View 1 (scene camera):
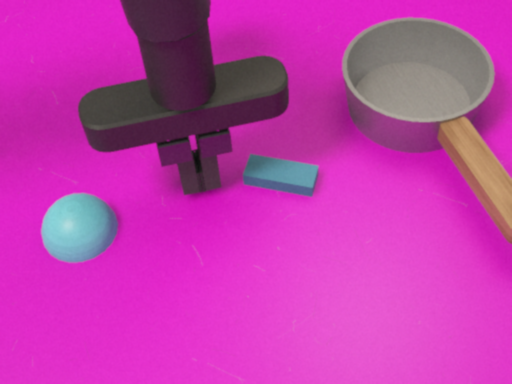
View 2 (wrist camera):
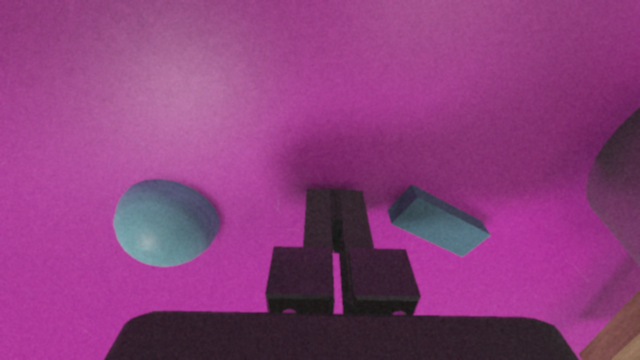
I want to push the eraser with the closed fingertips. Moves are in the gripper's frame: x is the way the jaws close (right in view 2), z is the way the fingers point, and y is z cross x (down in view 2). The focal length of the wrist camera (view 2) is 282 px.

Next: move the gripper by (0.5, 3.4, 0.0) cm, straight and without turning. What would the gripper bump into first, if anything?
Nothing

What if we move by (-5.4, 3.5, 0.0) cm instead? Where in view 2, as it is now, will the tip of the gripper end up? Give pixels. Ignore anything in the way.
(241, 247)

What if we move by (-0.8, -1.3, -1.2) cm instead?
(319, 200)
